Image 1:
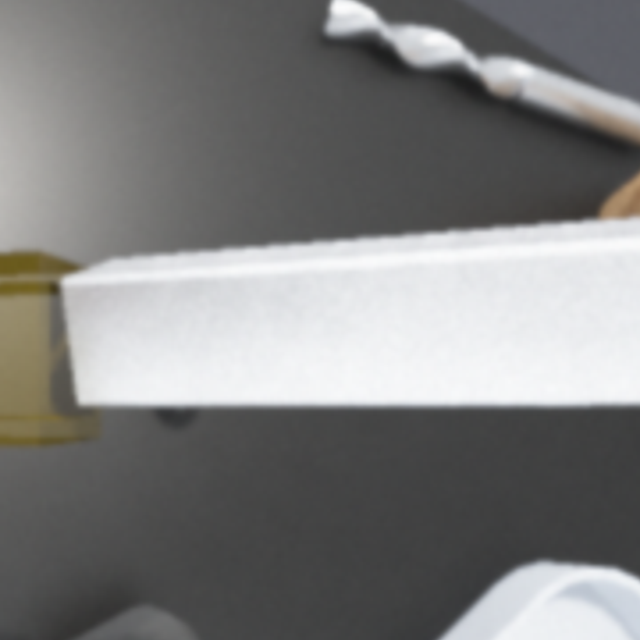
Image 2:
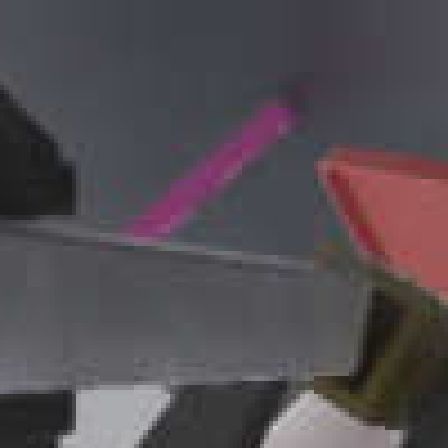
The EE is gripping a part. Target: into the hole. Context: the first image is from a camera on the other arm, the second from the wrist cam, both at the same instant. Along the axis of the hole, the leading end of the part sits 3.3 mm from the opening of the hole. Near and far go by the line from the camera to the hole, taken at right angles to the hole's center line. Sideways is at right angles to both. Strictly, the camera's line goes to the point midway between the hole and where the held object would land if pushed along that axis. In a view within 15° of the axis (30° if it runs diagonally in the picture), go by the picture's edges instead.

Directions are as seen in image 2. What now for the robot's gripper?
Swing the part's tail end 8.3° up in the image, pivoting on its tip. Twist it 15.6° clockwise, as seen from its tail end. Shift the part 2.5 mm toward the camera. Then slide it straight in.

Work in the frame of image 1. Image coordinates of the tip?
[99, 330]

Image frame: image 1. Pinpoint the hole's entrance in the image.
[73, 352]

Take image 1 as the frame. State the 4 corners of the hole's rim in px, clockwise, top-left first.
[49, 279], [94, 293], [94, 416], [49, 419]

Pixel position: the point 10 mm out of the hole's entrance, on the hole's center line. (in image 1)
[153, 351]

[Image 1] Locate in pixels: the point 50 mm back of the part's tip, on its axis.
[560, 310]

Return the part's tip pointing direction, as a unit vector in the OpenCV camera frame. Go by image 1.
[-0.89, 0.01, 0.45]

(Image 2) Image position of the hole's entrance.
[341, 328]

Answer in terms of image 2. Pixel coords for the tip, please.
[320, 317]

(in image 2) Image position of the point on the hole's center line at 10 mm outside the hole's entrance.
[319, 318]

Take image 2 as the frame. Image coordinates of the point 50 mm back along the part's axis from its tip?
[139, 307]

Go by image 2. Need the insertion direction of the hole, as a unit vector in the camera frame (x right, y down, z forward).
[0.35, 0.12, 0.93]

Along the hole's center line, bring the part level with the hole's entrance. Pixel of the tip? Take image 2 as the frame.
[327, 320]

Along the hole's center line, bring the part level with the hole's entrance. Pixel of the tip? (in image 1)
[73, 331]

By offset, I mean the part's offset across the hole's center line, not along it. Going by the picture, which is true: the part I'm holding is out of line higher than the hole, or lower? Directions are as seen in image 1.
higher

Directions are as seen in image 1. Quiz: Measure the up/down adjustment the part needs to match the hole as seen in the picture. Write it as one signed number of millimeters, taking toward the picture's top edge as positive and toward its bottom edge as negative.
-2.6 mm

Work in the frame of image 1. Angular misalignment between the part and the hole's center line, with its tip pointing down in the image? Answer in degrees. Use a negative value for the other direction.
1.0

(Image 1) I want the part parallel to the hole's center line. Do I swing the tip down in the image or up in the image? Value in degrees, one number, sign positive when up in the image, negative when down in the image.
1.0
